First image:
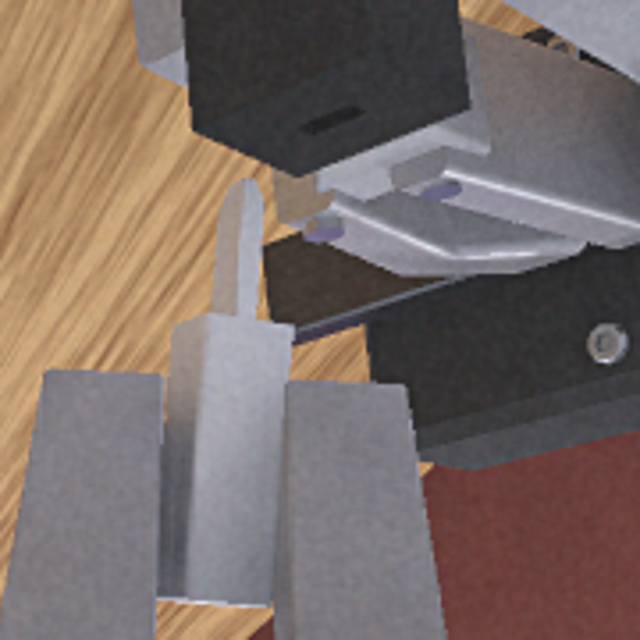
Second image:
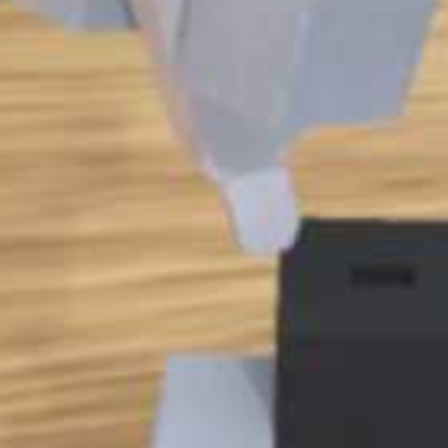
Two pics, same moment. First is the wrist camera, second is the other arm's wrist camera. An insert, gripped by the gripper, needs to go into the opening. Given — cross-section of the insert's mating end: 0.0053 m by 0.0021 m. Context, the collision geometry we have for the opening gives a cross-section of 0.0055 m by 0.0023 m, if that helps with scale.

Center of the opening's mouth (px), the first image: (331, 120)
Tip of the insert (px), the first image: (243, 183)
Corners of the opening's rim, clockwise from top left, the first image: (295, 127), (351, 104), (367, 112), (312, 135)
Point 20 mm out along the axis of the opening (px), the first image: (354, 356)
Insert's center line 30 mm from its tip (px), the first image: (215, 539)
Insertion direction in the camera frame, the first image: [-0.07, -0.97, 0.23]
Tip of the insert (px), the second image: (272, 249)
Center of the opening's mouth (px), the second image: (382, 275)
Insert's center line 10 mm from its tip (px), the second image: (245, 154)
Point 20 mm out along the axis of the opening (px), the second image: (398, 73)
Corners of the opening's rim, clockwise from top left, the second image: (349, 264), (415, 266), (416, 285), (349, 284)
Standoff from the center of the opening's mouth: 2 mm
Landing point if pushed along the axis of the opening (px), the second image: (272, 270)
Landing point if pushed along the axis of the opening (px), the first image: (241, 156)
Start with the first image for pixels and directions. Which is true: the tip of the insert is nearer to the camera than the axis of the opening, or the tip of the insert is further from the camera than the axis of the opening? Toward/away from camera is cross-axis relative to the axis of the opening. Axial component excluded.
Further
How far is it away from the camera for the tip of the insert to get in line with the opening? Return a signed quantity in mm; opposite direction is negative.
-5
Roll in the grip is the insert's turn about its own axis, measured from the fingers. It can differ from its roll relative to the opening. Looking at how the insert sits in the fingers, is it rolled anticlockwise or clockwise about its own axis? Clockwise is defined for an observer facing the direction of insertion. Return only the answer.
Clockwise
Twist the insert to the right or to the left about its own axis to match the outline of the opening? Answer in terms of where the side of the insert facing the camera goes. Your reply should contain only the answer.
Right
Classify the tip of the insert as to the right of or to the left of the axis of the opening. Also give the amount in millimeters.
Left, 8 mm
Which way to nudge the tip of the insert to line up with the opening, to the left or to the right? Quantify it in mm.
Right, 8 mm
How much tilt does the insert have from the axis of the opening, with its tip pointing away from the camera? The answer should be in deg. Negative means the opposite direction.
-8
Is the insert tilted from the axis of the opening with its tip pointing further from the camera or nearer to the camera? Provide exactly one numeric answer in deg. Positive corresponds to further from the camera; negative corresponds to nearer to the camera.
-8
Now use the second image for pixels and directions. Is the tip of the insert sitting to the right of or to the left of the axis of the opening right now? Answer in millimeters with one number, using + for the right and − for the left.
-9
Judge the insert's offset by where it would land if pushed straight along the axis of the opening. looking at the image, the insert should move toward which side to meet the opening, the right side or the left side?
the right side
